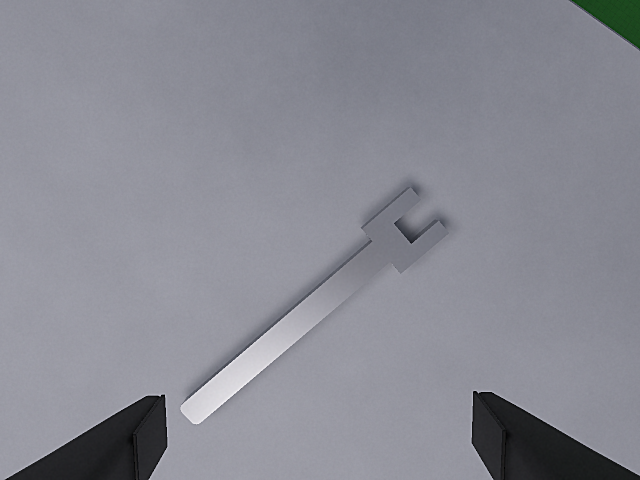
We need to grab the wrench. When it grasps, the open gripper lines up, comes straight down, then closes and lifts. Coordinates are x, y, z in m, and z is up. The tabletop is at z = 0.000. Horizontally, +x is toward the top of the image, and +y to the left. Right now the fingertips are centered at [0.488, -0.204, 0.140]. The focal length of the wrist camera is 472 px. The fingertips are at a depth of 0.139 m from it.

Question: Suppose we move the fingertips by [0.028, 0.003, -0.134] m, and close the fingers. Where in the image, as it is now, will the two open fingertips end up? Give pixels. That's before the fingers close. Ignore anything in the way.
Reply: [234, 256] and [392, 255]

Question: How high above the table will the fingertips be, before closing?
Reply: 0.006 m

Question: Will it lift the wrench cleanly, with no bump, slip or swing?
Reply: No

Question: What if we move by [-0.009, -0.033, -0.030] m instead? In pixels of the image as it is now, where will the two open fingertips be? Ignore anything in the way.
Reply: [285, 403] and [535, 400]

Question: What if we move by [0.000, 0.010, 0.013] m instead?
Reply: [112, 445] and [450, 441]

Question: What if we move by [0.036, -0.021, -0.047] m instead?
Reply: [257, 271] and [491, 269]

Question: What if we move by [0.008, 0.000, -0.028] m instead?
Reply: [191, 359] and [446, 357]
